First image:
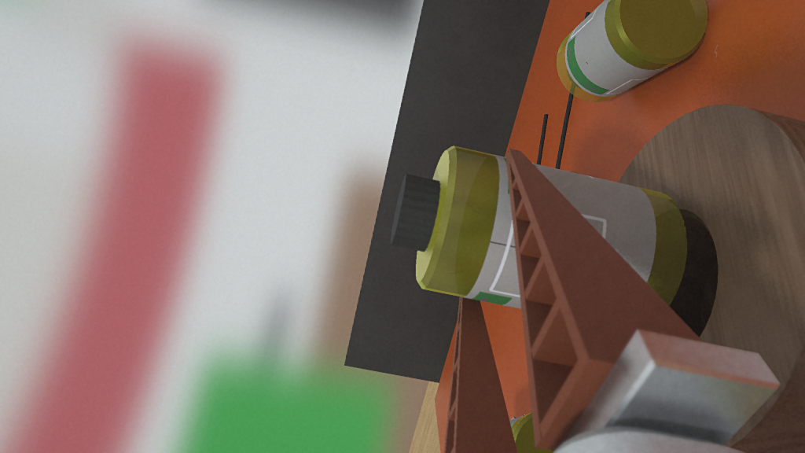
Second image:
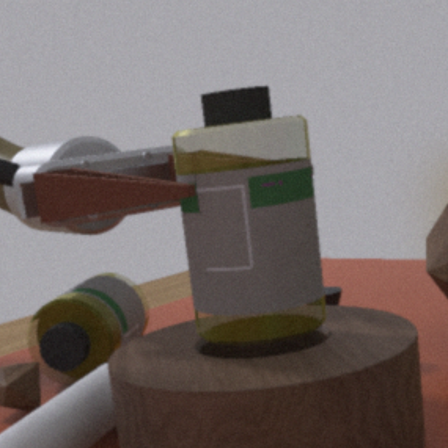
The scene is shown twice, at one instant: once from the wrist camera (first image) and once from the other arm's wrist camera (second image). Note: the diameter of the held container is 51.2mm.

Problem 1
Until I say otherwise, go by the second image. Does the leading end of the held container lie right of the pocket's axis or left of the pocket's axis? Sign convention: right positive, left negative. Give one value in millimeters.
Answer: 0
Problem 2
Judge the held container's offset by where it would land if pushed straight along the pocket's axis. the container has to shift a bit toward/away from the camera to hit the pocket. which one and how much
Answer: away, 8 mm
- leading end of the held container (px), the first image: [644, 261]
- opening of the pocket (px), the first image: [661, 285]
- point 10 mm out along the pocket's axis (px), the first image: [635, 280]
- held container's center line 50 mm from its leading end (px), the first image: [513, 233]
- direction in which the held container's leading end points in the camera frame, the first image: [0.98, 0.20, 0.08]
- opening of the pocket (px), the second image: [262, 338]
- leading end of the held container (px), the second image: [261, 328]
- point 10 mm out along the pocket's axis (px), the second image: [259, 315]
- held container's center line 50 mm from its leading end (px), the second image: [247, 203]
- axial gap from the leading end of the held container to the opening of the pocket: 6 mm
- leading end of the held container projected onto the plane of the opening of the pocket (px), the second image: [263, 343]
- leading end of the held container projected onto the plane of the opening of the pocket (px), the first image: [660, 264]
